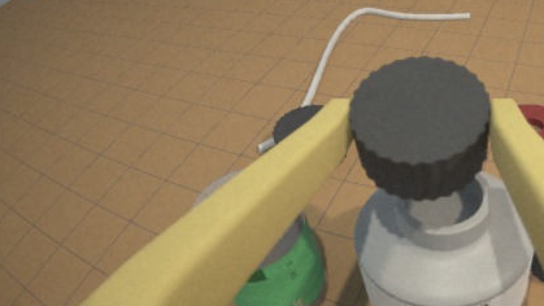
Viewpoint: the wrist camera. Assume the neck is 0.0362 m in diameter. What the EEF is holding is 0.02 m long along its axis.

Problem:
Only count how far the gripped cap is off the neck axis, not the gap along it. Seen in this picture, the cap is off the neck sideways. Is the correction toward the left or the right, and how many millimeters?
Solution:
Toward the right, 5.9 mm
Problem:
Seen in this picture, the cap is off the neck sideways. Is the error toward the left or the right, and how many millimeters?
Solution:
Toward the left, 5.9 mm
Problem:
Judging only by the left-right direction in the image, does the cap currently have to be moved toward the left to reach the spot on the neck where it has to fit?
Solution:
No
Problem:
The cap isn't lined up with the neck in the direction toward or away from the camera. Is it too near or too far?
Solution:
Too near
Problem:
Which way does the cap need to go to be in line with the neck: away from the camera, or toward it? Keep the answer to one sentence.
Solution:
It needs to go away from the camera.
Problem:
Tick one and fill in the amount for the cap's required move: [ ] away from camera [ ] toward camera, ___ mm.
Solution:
Away from camera, 2.2 mm
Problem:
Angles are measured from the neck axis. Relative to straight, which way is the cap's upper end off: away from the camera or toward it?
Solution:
Its upper end is off toward the camera.
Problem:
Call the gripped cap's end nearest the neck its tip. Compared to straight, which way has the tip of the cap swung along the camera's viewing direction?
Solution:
Away from the camera
